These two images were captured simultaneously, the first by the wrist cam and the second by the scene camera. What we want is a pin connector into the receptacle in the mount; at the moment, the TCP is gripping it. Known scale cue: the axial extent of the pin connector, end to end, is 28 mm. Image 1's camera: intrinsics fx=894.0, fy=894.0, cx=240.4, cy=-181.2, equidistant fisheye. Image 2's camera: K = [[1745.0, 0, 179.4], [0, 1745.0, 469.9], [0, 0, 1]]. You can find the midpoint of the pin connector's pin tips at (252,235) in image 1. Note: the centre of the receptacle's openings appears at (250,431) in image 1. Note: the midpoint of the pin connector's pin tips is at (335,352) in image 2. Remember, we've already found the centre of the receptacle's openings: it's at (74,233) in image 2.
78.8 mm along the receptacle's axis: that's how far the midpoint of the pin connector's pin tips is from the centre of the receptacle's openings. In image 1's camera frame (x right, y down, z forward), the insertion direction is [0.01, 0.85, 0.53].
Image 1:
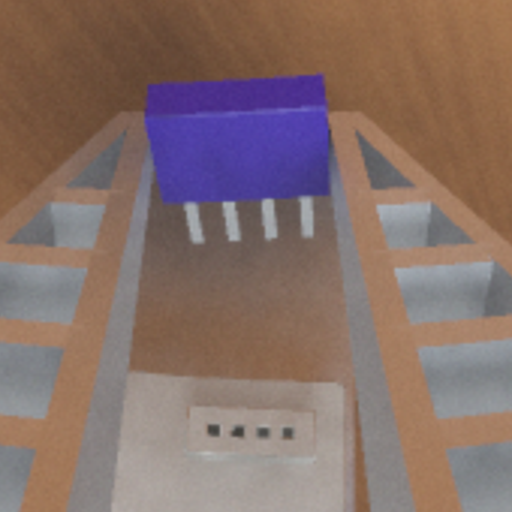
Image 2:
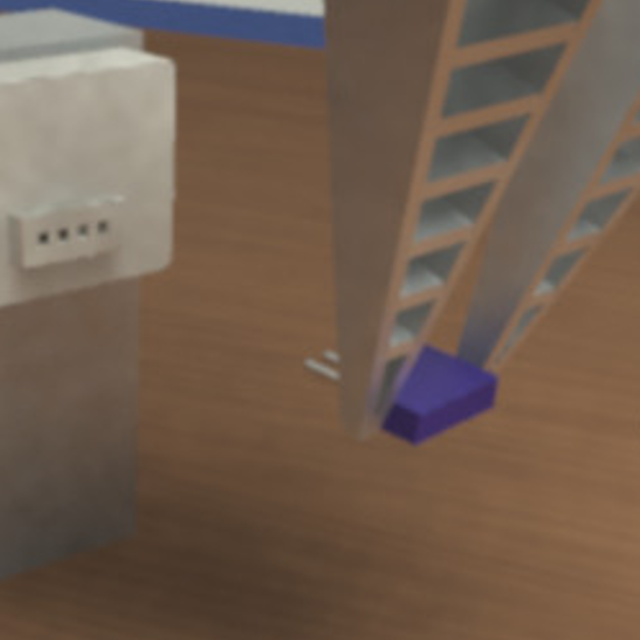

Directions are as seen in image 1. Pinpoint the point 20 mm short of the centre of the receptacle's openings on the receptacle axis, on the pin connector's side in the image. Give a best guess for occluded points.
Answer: (250,399)

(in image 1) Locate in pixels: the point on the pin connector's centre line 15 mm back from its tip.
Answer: (243,166)

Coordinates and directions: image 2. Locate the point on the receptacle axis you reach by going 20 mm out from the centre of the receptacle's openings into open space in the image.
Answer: (133,256)

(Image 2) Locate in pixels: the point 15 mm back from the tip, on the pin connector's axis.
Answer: (399,383)

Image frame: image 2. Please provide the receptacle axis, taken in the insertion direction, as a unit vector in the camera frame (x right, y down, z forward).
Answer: [-0.64, -0.33, 0.70]

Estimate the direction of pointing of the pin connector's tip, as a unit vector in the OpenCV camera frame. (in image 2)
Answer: [-0.69, -0.39, 0.61]

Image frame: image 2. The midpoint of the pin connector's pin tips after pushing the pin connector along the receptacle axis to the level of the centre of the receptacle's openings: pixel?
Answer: (73,246)

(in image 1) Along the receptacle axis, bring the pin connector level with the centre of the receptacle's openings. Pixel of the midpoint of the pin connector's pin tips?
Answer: (253,419)

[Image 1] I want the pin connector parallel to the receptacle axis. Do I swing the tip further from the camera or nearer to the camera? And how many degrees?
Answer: further, 6°

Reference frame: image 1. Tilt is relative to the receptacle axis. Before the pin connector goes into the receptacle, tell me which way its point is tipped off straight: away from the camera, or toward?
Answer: Toward

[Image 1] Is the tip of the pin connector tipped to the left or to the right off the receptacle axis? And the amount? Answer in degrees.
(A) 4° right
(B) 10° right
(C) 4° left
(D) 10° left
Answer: A

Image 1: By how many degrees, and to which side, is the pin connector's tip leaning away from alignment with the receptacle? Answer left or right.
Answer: 4 degrees, right

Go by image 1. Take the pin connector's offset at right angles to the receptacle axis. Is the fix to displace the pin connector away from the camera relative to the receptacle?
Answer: No

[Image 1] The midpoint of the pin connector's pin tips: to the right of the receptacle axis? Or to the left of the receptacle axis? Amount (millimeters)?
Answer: right, 0.5 mm

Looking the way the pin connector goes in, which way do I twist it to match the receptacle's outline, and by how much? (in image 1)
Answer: Clockwise, 3°
